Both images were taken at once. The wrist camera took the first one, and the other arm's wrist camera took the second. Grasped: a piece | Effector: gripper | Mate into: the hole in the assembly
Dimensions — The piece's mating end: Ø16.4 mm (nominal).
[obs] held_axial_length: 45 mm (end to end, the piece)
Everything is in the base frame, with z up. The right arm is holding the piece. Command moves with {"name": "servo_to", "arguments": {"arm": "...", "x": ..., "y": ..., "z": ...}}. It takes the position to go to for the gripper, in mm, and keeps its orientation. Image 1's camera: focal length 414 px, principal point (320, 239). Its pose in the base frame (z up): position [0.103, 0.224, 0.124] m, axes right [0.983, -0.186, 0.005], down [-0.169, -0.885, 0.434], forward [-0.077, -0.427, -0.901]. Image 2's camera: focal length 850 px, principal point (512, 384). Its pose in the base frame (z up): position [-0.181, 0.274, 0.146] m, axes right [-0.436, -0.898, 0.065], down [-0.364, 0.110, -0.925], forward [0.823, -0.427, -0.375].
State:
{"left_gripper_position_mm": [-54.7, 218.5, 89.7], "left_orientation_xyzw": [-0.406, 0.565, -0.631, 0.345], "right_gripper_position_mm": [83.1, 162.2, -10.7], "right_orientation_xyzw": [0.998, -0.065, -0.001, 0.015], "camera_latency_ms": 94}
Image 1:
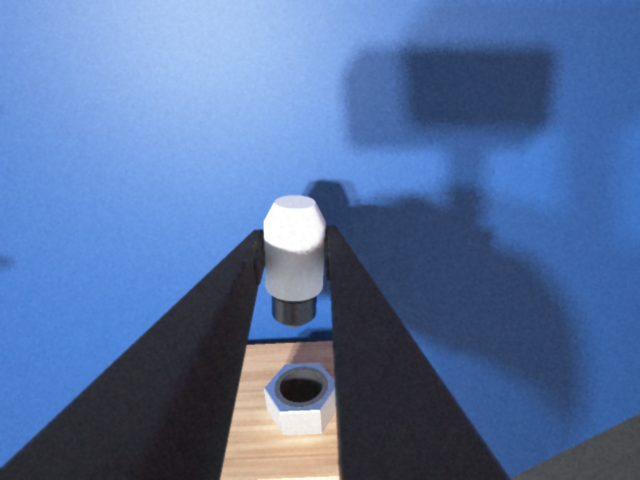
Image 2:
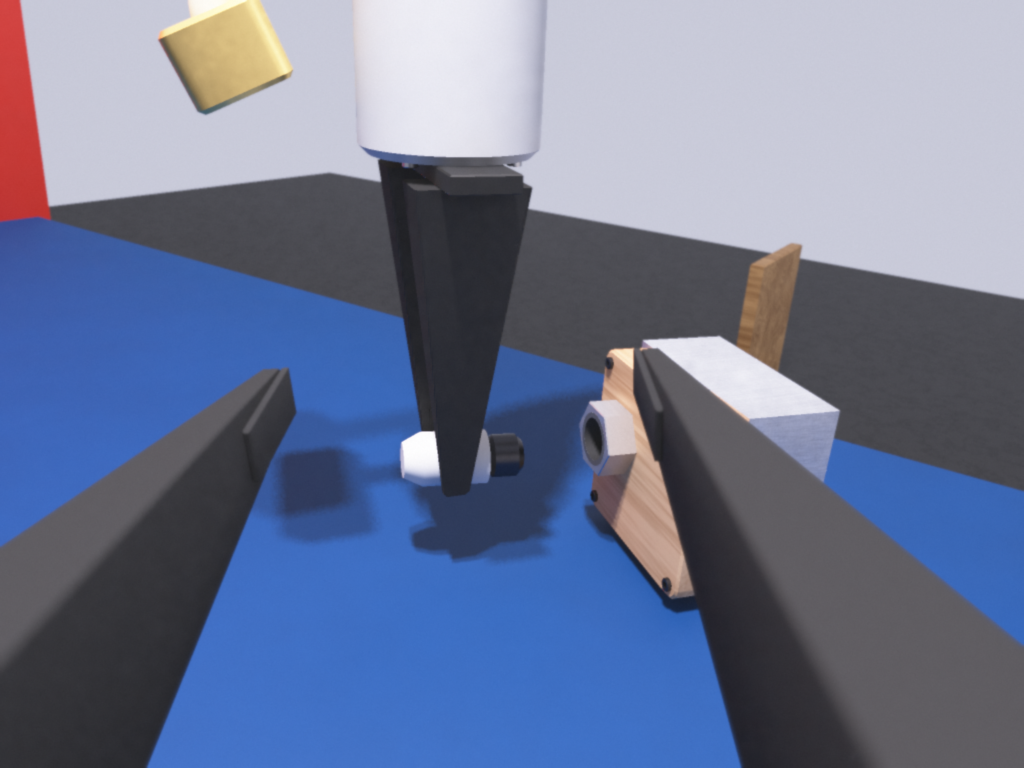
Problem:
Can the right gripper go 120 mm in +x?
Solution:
{"name": "servo_to", "arguments": {"arm": "right", "x": 203.1, "y": 162.2, "z": -10.7}}
